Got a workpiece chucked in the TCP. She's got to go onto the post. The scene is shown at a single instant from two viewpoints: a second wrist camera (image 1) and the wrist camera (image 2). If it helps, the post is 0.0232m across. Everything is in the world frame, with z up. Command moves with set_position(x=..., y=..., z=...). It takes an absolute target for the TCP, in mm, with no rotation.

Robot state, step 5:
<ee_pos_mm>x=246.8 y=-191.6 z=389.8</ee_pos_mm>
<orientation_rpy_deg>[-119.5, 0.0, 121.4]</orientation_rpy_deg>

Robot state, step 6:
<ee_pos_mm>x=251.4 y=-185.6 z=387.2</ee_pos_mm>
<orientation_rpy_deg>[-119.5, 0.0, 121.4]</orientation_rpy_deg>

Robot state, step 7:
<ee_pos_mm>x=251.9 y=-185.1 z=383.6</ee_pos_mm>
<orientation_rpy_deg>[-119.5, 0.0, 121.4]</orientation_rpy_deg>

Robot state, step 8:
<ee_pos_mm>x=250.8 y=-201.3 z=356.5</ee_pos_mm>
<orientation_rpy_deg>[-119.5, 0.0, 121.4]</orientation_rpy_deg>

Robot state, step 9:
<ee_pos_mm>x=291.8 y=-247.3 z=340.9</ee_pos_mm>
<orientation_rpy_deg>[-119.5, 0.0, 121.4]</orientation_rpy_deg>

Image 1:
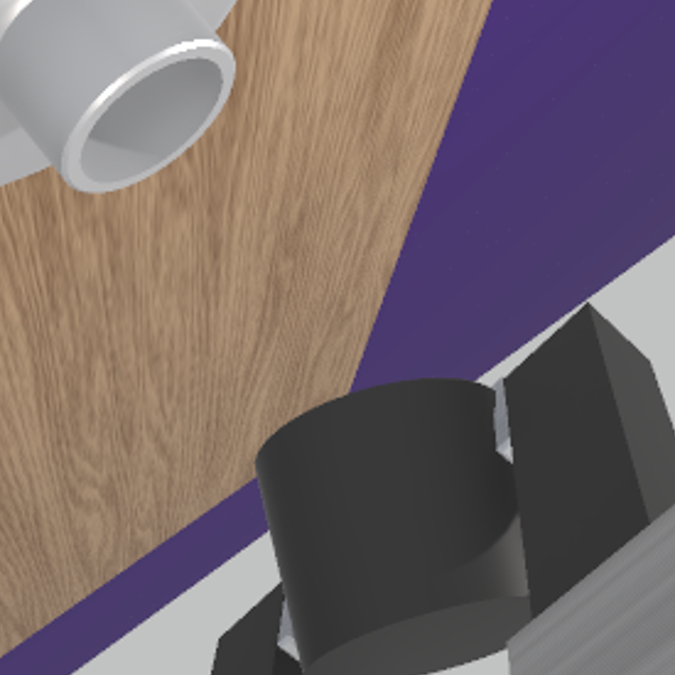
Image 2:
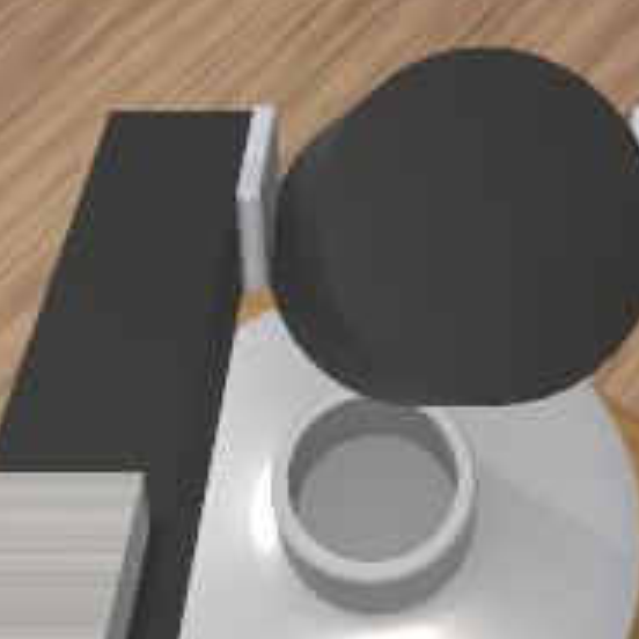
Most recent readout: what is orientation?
[-119.5, 0.0, 121.4]
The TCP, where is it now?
x=291.8 y=-247.3 z=340.9
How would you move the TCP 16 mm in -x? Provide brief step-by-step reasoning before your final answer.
Now at x=291.8 y=-247.3 z=340.9
Move by x=-16.0 y=0.0 z=0.0
x: 291.8 - 16.0 = 275.8
y: -247.3 + 0.0 = -247.3
z: 340.9 + 0.0 = 340.9
=> set_position(x=275.8, y=-247.3, z=340.9)
